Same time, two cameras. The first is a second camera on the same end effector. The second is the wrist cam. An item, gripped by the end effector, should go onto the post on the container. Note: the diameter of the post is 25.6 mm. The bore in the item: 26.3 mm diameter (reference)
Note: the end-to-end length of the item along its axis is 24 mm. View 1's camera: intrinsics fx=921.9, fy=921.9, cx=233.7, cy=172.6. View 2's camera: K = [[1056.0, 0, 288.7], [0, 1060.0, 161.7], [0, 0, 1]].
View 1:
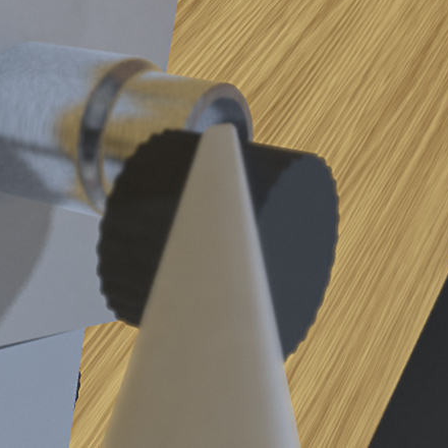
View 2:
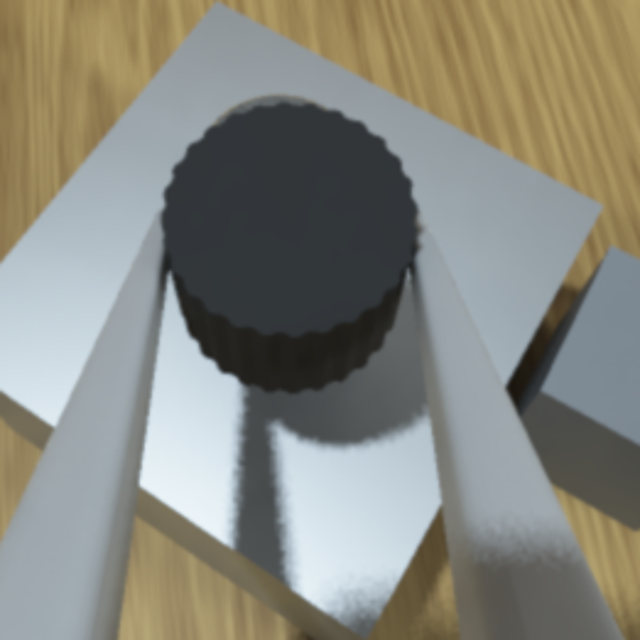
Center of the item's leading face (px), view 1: (159, 227)
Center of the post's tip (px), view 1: (218, 156)
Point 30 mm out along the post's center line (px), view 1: (382, 188)
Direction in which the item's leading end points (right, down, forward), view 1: [-0.86, -0.18, 0.47]
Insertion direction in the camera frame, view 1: [-0.86, -0.18, 0.47]
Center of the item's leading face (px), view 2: (289, 284)
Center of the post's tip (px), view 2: (278, 164)
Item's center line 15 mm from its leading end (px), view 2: (289, 242)
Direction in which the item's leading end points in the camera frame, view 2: [0.00, 0.47, 0.88]
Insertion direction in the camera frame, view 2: [0.00, 0.47, 0.88]
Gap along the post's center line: 0.1 mm
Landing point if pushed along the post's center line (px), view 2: (289, 285)
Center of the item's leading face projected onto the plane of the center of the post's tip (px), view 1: (158, 227)
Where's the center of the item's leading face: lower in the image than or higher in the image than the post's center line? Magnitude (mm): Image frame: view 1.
13.5 mm lower
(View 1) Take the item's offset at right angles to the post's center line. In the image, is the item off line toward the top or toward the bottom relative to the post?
Toward the bottom
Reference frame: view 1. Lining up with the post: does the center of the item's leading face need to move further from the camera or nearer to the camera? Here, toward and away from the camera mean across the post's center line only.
Further
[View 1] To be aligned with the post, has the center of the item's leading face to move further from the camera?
Yes
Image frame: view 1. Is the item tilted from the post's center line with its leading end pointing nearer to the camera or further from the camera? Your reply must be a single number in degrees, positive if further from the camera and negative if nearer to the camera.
0
